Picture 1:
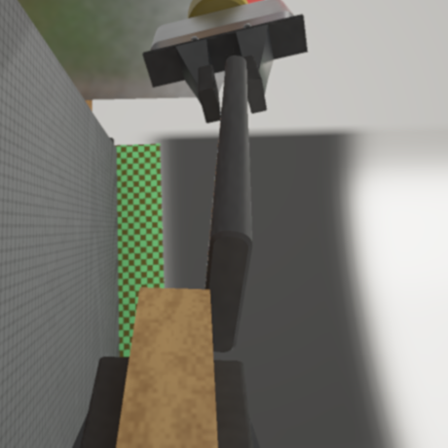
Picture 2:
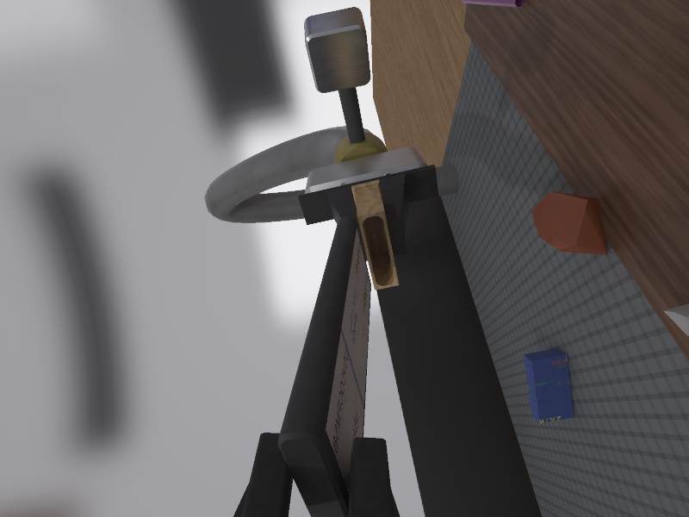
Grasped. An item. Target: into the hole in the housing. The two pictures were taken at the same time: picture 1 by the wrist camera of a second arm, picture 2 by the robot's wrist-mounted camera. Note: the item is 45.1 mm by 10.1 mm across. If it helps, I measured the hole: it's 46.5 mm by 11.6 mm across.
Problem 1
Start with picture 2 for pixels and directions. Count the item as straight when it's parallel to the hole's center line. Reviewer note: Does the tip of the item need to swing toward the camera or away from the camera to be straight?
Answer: The tip needs to swing 4.1° toward the camera.
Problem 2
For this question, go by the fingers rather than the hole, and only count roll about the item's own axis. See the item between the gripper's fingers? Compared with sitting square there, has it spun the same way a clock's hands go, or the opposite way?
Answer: It has spun the opposite way to a clock's hands, by 16.8°.
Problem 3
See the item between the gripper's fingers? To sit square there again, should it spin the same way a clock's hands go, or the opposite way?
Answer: It should spin the same way as a clock's hands, by 16.8°.
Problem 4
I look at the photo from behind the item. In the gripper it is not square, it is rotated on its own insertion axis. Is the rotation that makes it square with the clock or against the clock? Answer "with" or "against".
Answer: with
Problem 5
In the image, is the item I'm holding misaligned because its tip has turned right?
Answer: Yes
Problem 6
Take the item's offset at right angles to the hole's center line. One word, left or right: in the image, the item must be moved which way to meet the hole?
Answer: right
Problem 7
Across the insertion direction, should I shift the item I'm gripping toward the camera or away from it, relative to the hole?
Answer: I should shift it away from the camera.
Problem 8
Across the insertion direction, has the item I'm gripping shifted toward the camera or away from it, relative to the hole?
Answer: It has shifted toward the camera.
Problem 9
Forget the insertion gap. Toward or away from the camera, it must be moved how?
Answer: Away from the camera
